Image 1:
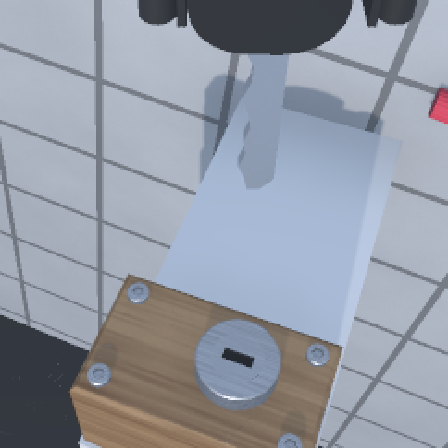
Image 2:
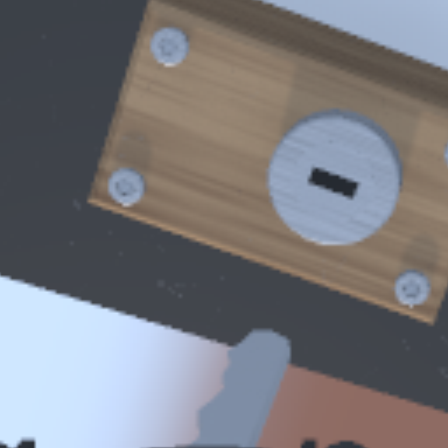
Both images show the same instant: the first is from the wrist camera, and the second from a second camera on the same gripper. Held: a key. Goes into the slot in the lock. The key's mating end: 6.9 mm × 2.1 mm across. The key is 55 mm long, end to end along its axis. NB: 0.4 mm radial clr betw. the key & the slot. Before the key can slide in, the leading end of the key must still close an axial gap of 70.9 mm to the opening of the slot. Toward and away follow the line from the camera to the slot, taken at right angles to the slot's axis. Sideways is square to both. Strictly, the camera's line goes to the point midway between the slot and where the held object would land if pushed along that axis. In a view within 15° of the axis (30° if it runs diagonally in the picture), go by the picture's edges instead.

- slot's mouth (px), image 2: [333, 182]
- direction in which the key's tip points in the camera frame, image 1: [0.00, 0.65, 0.76]
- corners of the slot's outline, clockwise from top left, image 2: [313, 166], [359, 182], [353, 199], [307, 182]
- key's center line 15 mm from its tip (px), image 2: [240, 389]
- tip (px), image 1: [252, 184]
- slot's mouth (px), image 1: [238, 357]
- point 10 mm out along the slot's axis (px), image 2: [326, 198]
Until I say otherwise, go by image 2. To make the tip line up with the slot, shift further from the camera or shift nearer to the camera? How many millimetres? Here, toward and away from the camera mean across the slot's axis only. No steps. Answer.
1 mm nearer
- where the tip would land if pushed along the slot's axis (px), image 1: [237, 359]
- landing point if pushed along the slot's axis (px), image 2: [331, 186]
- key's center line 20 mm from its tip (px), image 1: [259, 107]
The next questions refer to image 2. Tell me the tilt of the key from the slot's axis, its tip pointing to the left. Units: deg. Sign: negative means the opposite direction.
0
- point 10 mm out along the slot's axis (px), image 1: [239, 339]
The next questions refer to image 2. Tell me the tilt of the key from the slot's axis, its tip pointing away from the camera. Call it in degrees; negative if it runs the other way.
0
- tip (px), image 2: [262, 339]
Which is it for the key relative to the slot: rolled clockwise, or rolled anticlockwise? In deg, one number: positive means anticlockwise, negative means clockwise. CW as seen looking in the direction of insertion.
+21
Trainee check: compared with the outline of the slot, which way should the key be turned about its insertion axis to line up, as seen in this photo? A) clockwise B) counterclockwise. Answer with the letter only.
A
